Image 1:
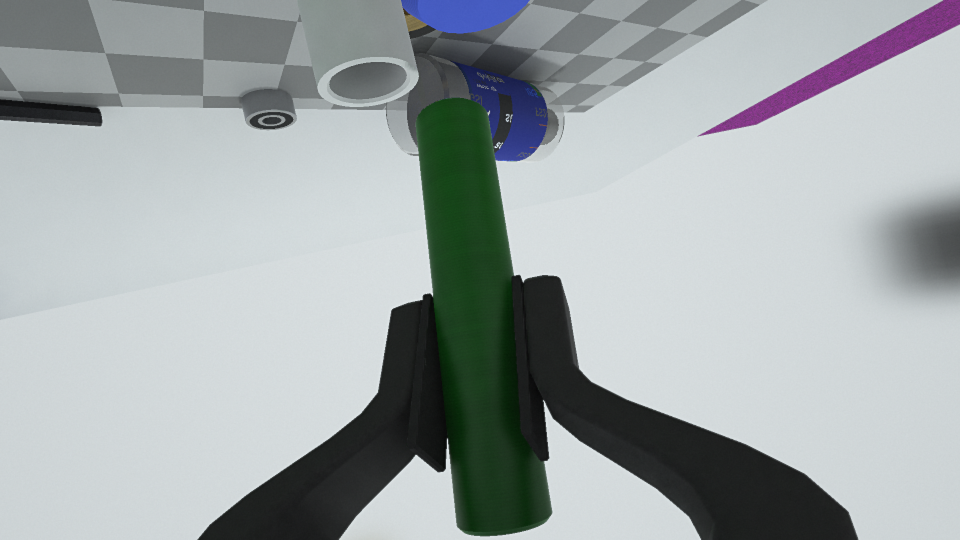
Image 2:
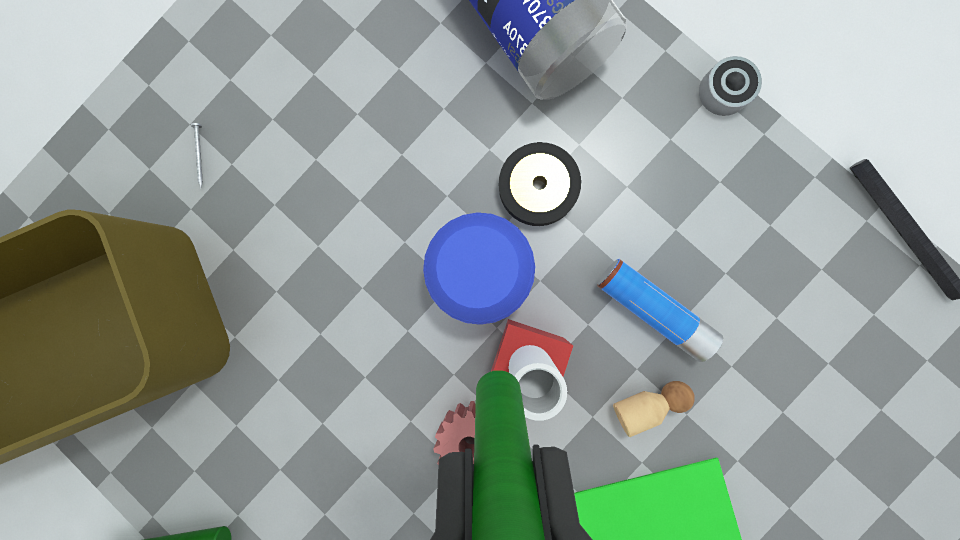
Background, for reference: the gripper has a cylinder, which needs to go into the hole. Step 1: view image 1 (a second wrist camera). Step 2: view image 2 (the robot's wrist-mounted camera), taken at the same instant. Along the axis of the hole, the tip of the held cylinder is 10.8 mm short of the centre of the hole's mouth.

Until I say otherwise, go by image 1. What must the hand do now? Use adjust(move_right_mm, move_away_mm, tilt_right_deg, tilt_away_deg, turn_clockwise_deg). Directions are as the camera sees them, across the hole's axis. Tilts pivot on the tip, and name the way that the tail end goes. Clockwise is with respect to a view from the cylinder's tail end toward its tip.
adjust(-14.7, 0.2, 6, 16, 0)
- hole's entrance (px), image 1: (369,84)
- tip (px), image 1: (451,119)
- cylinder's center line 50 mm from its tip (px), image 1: (484,365)
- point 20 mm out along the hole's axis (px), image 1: (392,179)
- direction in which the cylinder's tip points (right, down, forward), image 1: [-0.13, -0.94, 0.30]
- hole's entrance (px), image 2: (538,391)
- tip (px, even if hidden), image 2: (498,389)
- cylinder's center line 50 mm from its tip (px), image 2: (505,502)
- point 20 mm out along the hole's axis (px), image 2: (543,406)
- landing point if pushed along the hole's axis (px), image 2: (498,382)
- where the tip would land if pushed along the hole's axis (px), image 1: (439,69)
